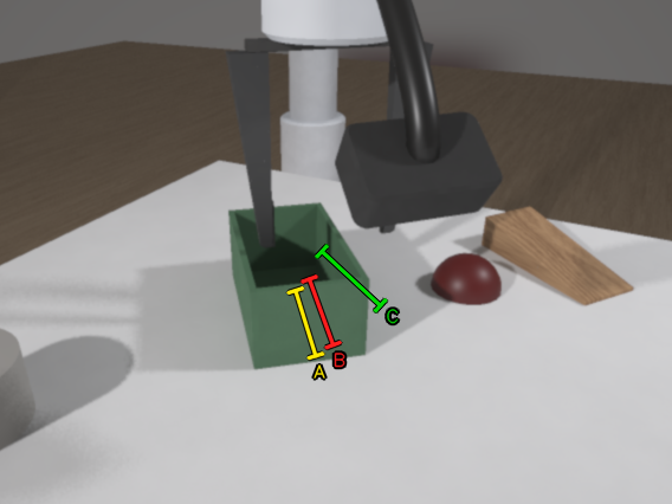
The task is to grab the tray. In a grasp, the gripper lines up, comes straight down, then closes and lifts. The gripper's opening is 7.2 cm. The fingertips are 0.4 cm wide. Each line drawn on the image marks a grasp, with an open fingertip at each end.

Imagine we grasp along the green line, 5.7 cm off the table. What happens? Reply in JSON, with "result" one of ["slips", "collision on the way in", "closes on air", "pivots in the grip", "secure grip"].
{"result": "closes on air"}
